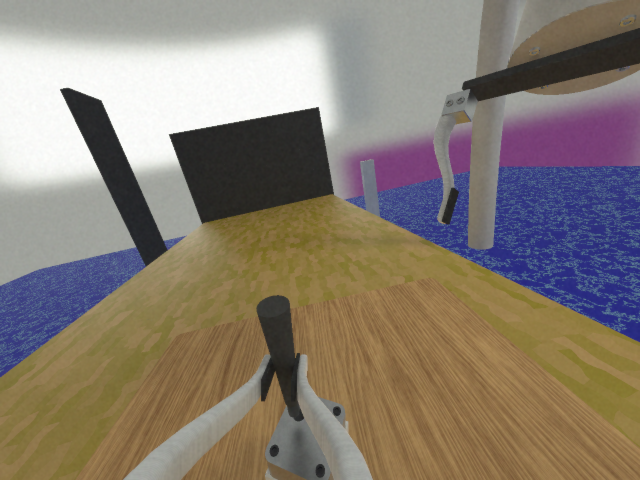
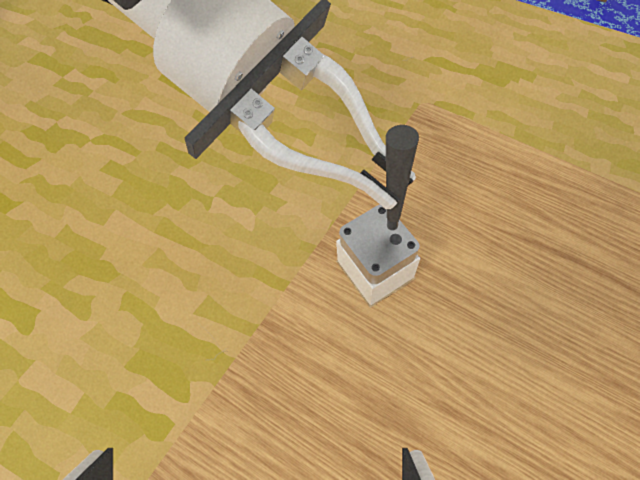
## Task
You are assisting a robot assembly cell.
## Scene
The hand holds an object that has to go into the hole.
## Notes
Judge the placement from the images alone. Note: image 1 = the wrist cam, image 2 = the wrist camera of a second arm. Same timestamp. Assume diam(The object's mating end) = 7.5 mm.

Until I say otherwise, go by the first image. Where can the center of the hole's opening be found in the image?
[299, 414]
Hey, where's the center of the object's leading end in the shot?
[294, 411]
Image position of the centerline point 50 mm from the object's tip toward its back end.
[283, 355]
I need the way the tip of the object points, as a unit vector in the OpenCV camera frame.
[0.08, 0.91, 0.41]
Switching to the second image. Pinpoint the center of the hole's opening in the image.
[395, 239]
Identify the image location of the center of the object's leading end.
[392, 225]
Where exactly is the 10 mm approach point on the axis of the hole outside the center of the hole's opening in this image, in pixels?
[397, 232]
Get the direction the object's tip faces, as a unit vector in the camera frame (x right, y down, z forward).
[0.09, 0.48, 0.87]
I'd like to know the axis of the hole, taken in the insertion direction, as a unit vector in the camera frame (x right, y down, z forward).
[0.07, 0.45, 0.89]
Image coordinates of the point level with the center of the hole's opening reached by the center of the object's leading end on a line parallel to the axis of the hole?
[391, 233]
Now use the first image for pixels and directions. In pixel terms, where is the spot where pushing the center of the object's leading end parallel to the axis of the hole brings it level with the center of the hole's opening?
[296, 422]
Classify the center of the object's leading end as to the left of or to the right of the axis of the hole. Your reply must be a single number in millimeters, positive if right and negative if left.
-2.8
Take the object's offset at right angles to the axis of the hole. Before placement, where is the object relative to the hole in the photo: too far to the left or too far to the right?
It's too far to the left.
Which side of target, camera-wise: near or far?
Near.
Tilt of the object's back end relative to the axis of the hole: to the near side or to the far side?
near side
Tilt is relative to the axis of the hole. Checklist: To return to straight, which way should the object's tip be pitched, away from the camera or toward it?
The tip should be pitched 2° toward the camera.
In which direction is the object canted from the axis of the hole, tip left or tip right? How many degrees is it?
right, 1°
